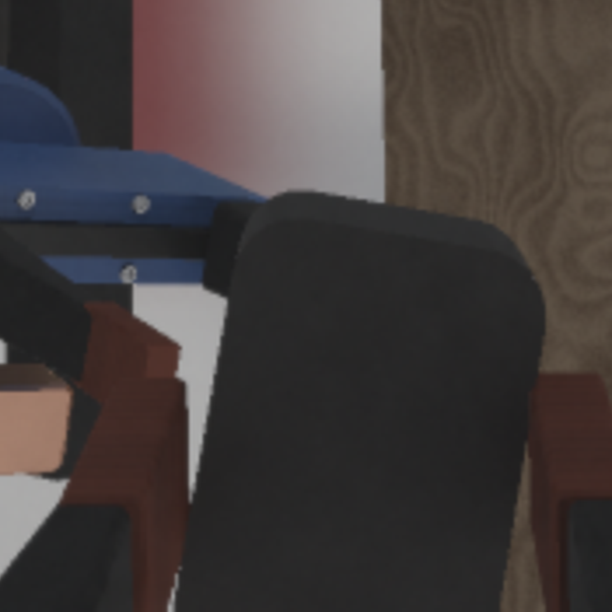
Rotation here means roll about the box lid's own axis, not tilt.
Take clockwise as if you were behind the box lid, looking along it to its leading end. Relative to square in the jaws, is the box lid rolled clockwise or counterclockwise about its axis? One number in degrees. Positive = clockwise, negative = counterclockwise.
11
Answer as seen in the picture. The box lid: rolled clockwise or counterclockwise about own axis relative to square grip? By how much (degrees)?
11° clockwise
